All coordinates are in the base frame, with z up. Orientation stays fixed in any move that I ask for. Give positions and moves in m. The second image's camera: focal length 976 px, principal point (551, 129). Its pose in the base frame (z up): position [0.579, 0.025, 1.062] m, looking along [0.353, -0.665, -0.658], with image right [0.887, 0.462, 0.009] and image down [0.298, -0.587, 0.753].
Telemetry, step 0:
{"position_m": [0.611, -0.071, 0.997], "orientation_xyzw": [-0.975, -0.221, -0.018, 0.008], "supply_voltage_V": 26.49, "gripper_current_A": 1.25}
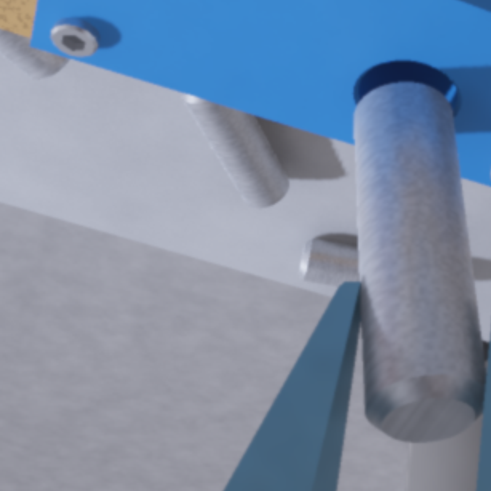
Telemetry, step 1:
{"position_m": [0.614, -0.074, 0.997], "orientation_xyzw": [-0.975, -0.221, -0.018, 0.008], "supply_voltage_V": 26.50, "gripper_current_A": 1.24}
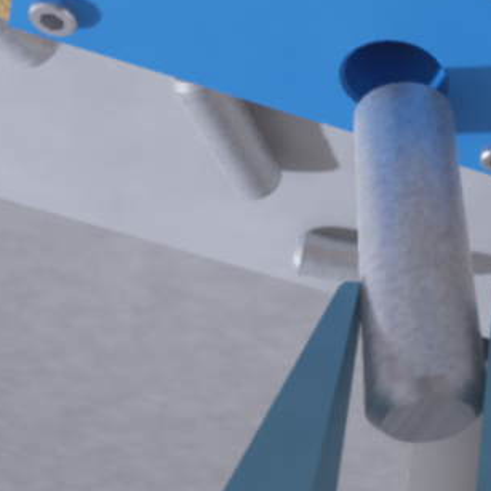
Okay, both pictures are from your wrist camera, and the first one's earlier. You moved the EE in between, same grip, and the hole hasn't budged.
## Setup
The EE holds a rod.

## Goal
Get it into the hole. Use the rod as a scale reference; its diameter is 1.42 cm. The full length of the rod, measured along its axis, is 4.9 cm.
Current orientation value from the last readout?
[-0.975, -0.221, -0.018, 0.008]
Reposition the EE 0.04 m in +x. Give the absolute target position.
[0.654, -0.074, 0.997]
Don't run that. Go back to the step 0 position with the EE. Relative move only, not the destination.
[-0.003, 0.003, 0.000]
